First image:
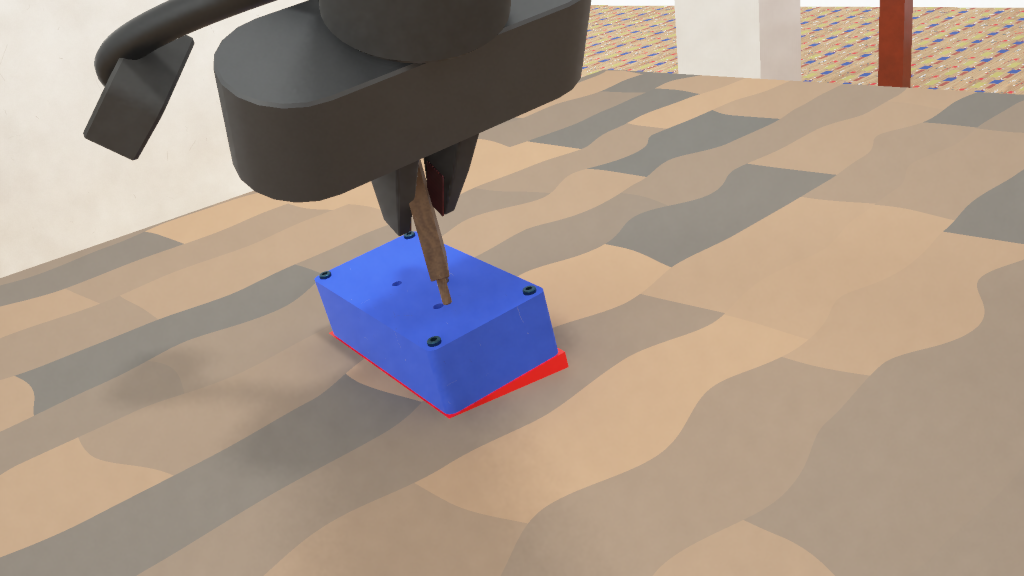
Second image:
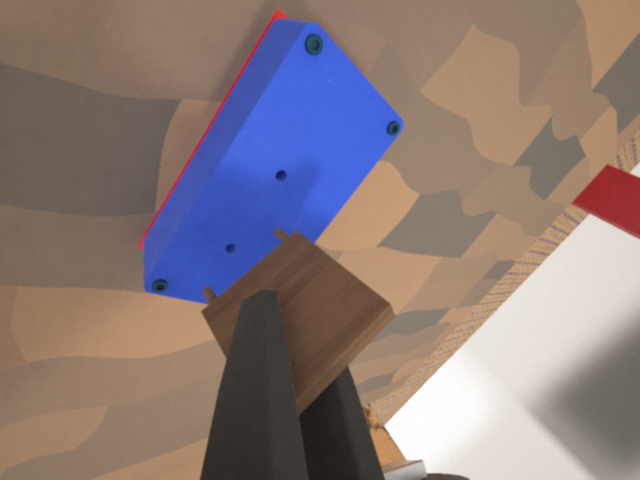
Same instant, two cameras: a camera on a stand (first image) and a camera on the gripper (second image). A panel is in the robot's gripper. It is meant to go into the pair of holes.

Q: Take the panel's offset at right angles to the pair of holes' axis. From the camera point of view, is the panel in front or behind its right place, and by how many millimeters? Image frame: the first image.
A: In front, 16.7 mm

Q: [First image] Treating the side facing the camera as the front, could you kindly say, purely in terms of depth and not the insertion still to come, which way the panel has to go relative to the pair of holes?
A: Toward the back

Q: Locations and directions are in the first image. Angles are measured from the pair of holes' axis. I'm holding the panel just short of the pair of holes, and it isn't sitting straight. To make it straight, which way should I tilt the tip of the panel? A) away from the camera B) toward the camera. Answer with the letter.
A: A

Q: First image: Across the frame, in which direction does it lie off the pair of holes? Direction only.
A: right

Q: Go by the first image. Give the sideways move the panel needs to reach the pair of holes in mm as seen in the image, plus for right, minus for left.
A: -12.9 mm
